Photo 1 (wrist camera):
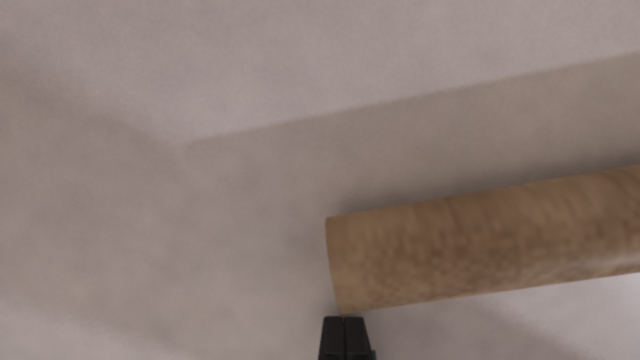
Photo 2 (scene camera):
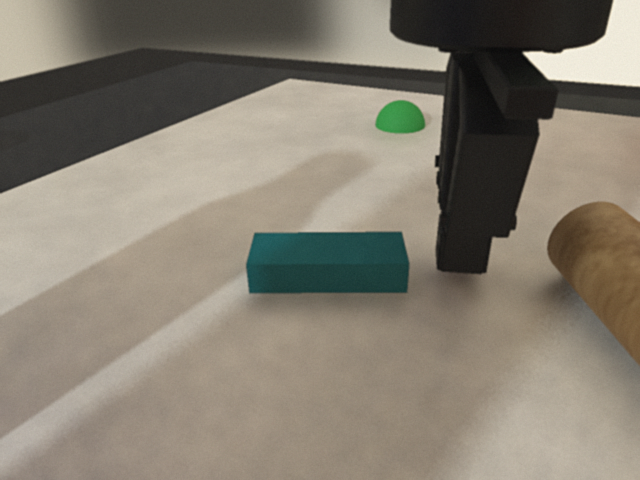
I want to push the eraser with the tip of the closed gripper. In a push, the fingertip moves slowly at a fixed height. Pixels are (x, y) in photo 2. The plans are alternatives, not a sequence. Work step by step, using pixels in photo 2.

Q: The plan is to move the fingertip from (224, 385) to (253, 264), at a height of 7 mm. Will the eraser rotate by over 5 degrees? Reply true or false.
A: Center of mass: (327, 261)
Looking along the push, its line passes 25 mm left of the center of mass.
Pushing on the left turns it clockwise.
Answer: true

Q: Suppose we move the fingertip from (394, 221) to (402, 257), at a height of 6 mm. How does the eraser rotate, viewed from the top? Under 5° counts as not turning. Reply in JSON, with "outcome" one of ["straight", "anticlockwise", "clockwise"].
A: Center of mass: (327, 261)
Looking along the push, its line passes 26 mm left of the center of mass.
Pushing on the left turns it clockwise.
Answer: {"outcome": "clockwise"}

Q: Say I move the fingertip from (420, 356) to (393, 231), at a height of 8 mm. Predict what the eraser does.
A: Center of mass: (327, 261)
Looking along the push, its line passes 24 mm right of the center of mass.
Pushing on the right turns it counterclockwise.
Answer: It slides, and turns counterclockwise by about 55° (seen from above).

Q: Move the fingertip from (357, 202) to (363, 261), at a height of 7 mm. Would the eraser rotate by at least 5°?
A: Center of mass: (327, 261)
Looking along the push, its line passes 12 mm left of the center of mass.
Pushing on the left turns it clockwise.
Answer: Yes.

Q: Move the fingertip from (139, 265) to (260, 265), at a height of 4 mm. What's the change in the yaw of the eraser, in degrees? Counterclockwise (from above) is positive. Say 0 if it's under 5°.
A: Center of mass: (327, 261)
The line of the push goes through the center of mass.
That leaves almost no lever to turn it.
Answer: 0

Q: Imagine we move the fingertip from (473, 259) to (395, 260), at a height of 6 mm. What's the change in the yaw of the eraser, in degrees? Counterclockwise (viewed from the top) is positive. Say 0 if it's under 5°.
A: Center of mass: (327, 261)
The line of the push goes through the center of mass.
That leaves almost no lever to turn it.
Answer: 0
